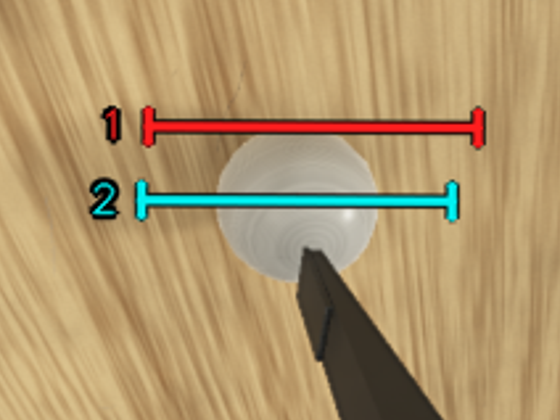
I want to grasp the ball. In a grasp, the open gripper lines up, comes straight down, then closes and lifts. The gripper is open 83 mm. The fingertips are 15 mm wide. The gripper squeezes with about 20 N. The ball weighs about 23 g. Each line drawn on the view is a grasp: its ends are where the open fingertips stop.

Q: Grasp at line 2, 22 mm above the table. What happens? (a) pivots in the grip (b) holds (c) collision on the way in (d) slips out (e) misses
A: b
